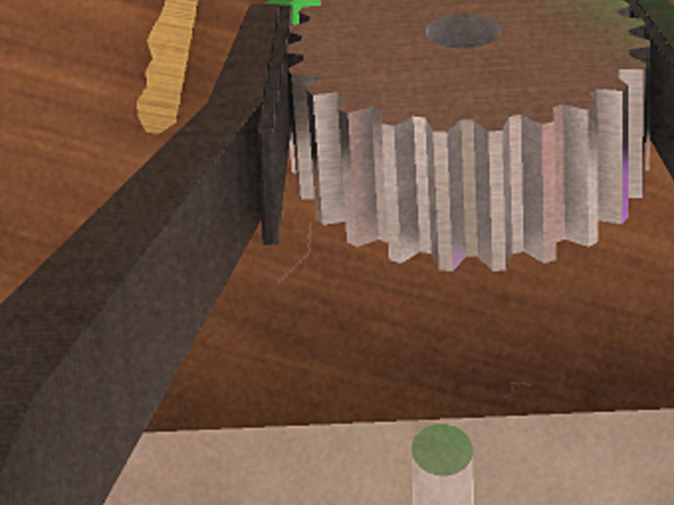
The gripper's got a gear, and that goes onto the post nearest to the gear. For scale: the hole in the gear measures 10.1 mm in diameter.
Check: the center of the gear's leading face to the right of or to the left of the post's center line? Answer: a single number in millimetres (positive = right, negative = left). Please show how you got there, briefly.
Leading end at [467, 148], post at [442, 449]
Gap along the axis ≈ 41.4 mm
Pushed straight on, it lands at [469, 405]
Its miss has a component of 28.2 px right
Scale that way ≈ 7.0 px/mm
Offset = 28.2 / 7.0 = 4.0 mm
Answer: 4.0
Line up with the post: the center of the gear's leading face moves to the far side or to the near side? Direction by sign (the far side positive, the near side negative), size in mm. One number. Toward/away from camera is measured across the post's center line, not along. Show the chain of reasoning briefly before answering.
Leading end at [467, 148], post at [442, 449]
Gap along the axis ≈ 41.4 mm
Pushed straight on, it lands at [469, 405]
Its miss has a component of 44.2 px to the far side
Scale that way ≈ 5.78 px/mm
Offset = 44.2 / 5.78 = 7.6 mm
Answer: -7.6
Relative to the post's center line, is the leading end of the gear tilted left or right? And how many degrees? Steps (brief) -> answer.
Leading end at [467, 148]
10 mm back along its center line: [465, 82]
If it were straight, that would be at [466, 81]
The difference has a component of 1.8 px left
At about 7.3 px/mm, that's 1.8 / 7.3 = 0.2 mm
Its rear end leans asin(0.2 / 10) = 1° that way, so its leading end points right
Answer: Right, 1 degree
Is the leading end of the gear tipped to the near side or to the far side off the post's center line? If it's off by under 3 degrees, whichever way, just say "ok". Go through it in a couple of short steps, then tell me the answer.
If it were straight, the gear would be seen about 59° from end-on
It's seen about 57° from end-on
Its rear end leans 59 - 57 = 2° to the near side, so its leading end points to the far side
Answer: ok
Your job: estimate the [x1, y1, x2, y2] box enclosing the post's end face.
[411, 423, 473, 475]
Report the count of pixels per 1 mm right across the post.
7.2
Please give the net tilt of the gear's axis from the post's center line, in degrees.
3 degrees
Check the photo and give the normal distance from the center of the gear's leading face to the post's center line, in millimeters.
8.6 mm
